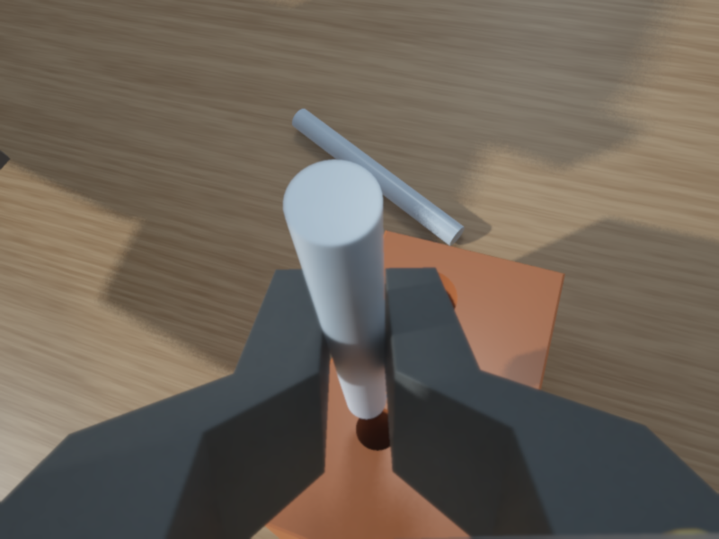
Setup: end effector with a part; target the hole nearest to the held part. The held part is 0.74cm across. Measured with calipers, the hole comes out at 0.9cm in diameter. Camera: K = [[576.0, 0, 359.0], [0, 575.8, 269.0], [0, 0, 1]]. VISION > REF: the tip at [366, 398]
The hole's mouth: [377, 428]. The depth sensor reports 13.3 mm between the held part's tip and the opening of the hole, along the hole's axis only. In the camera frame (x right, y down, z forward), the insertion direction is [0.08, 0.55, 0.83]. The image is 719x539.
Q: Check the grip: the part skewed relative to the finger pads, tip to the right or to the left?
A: Right

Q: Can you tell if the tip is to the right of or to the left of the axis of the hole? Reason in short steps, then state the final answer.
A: Tip at [366, 398], hole at [377, 428]
Gap along the axis ≈ 13.3 mm
Pushed straight in, it lands at [370, 422]
Its miss has a component of 5.5 px to the left
Scale that way ≈ 4.87 px/mm
Offset = 5.5 / 4.87 = 1.1 mm
So: Left

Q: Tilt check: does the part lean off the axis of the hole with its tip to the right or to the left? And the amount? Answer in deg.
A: 0 degrees

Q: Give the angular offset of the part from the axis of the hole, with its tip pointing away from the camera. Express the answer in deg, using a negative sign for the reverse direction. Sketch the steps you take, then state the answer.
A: If it were straight, the part would be seen about 21° from end-on
It's seen about 12° from end-on
Its back end leans 21 - 12 = 9° nearer to the camera, so its tip points further from the camera
So: 9

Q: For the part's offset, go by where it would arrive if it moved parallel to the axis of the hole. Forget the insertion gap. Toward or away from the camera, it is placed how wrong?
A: Too far away from the camera

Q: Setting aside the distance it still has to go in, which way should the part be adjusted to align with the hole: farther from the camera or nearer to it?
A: Nearer
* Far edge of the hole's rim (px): [373, 407]
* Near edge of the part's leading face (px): [369, 418]
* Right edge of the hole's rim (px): [399, 424]
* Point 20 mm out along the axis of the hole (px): [371, 392]
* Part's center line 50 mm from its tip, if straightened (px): [336, 239]
